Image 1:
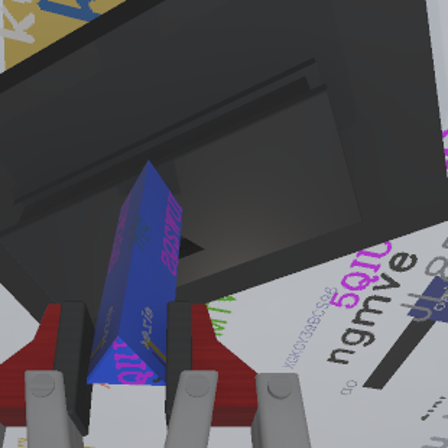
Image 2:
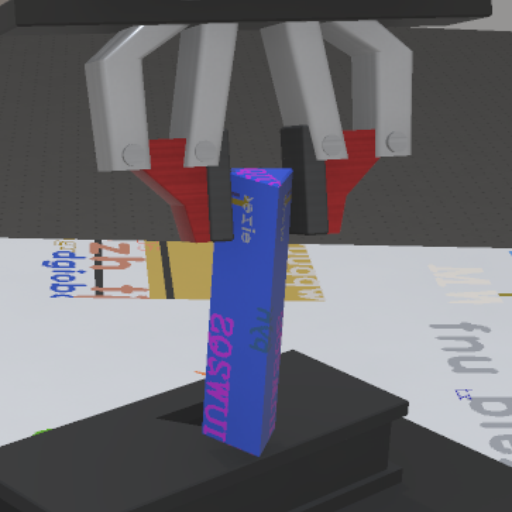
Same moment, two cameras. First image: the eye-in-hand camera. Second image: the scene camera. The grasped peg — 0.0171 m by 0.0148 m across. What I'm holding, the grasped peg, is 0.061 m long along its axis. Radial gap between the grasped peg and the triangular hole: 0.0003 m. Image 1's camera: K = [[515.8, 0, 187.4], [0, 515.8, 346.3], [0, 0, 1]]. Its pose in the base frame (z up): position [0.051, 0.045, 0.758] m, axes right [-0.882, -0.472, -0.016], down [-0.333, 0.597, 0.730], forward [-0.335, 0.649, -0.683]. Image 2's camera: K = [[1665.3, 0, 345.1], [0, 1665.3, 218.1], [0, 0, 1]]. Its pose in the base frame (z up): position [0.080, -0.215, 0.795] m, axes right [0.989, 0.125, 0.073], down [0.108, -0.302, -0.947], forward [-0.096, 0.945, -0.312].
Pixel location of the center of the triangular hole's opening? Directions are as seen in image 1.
x=170, y=246

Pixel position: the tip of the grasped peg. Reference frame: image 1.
x=150, y=192

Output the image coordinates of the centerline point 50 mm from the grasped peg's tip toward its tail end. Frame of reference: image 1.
x=129, y=329

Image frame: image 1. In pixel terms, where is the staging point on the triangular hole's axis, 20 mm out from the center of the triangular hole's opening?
x=167, y=290

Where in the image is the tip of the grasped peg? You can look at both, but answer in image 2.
x=245, y=441

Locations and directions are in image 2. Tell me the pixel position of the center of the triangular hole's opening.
x=200, y=415

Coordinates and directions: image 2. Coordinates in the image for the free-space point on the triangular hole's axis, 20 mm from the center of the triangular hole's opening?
x=204, y=335

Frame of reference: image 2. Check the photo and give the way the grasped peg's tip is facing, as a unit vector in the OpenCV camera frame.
[-0.08, 0.96, 0.26]

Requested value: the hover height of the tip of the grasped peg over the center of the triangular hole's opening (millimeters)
2.4 mm

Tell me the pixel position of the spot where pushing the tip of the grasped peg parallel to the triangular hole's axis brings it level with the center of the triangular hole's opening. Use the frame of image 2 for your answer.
x=244, y=451

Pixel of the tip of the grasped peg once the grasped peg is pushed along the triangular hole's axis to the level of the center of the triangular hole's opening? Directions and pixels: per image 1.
x=151, y=187

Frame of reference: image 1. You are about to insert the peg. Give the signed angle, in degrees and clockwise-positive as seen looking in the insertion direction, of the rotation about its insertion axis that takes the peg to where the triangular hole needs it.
-26°

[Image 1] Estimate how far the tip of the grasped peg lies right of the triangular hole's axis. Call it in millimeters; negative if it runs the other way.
-6.9

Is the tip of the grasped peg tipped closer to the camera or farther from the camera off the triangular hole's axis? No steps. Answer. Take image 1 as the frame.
Closer

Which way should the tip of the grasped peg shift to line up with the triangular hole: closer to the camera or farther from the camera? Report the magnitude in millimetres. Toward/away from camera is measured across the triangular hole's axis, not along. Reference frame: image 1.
Farther, 19.0 mm

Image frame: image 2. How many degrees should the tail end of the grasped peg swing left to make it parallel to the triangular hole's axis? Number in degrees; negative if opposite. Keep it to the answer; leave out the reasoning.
+1

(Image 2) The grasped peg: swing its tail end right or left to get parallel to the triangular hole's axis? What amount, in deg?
Left, 1°
